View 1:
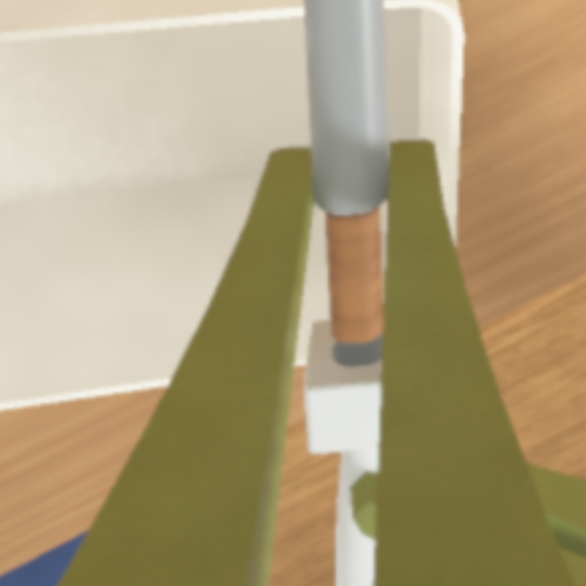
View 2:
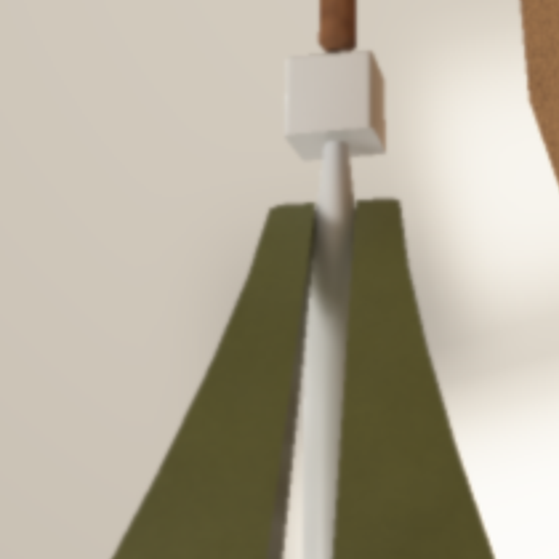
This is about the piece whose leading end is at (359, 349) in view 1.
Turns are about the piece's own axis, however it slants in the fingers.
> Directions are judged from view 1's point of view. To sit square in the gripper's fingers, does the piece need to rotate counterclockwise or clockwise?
counterclockwise

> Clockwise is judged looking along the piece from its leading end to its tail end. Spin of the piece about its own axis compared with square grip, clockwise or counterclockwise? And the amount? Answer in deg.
clockwise, 6.6 degrees

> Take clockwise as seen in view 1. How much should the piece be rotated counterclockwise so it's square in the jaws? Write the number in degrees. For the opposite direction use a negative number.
6.6

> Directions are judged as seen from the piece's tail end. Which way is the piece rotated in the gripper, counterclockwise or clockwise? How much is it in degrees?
counterclockwise, 6.6 degrees
